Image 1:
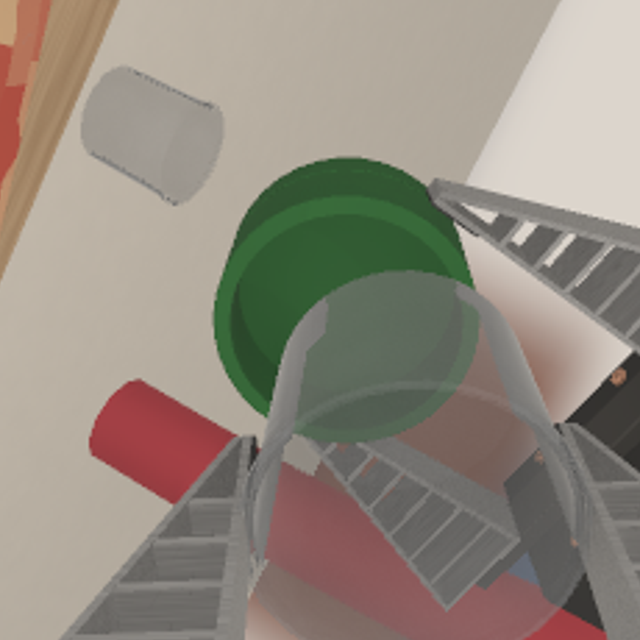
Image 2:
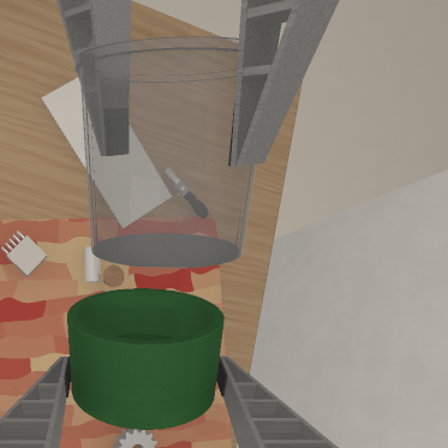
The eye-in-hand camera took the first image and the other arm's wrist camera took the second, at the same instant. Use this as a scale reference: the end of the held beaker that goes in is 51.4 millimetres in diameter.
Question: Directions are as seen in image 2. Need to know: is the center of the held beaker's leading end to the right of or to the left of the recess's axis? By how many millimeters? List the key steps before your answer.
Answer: Leading end at [165, 249], recess at [144, 311]
Gap along the axis ≈ 26.9 mm
Pushed straight in, it lands at [161, 321]
Its miss has a component of 17.1 px to the right
Scale that way ≈ 2.58 px/mm
Offset = 17.1 / 2.58 = 6.6 mm
Answer: 6.6 mm right
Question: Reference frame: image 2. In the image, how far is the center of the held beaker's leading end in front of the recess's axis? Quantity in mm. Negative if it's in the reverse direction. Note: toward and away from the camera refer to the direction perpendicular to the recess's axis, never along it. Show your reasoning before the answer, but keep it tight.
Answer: Image 2: leading end at [165, 249], recess at [144, 311]
Image 1: leading end at [401, 387], recess at [346, 329]
Let g be the gap along the axis, d the offset away from image 2's camera, and s the offset to the right in image 2
s ≈ 6.6 mm
In image 2 it looks 21.7 mm out along the axis: 0.94 g + 0.35 d - 0.01 s = 21.7
In image 1 it looks 11.8 mm across the axis (right is positive): -0.76 d + 0.65 s = 11.8
Solving: g = 26.8 mm, d = -9.9 mm
Answer: 9.9
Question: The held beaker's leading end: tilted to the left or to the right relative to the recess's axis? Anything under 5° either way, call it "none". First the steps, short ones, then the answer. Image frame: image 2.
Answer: Leading end at [165, 249]
50 mm back along its center line: [173, 75]
If it were straight, that would be at [174, 75]
The difference has a component of 0.9 px to the left
At about 3.46 px/mm, that's 0.9 / 3.46 = 0.3 mm
Its back end leans asin(0.3 / 50) = 0° that way
Answer: none
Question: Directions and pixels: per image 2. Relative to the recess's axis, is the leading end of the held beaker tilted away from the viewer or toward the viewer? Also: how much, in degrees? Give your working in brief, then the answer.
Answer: If it were straight, the held beaker would be seen about 78° from end-on
It's seen about 78° from end-on
Its back end leans 78 - 78 = 0°
Answer: 0°
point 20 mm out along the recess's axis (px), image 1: [345, 366]
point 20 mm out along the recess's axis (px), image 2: [146, 261]
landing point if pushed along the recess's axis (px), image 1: [396, 335]
